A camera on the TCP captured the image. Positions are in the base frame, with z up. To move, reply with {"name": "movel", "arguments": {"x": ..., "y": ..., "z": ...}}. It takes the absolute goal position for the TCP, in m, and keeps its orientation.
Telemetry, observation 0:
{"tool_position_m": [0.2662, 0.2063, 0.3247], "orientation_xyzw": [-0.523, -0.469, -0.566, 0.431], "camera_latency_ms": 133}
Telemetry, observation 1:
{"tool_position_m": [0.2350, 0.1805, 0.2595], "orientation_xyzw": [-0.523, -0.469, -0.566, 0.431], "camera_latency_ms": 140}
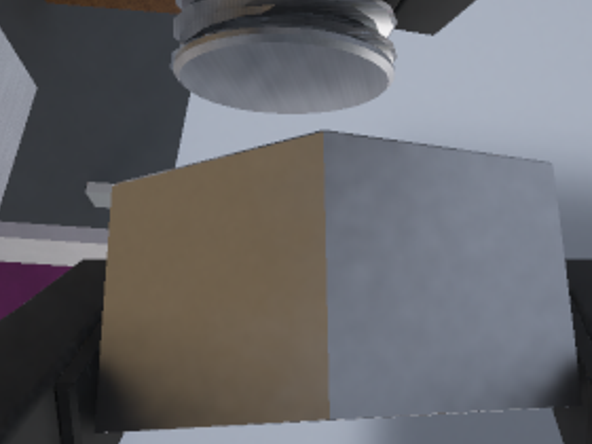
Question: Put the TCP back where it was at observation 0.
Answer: {"name": "movel", "arguments": {"x": 0.2662, "y": 0.2063, "z": 0.3247}}
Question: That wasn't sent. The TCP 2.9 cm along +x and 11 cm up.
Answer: {"name": "movel", "arguments": {"x": 0.2640, "y": 0.1805, "z": 0.3695}}
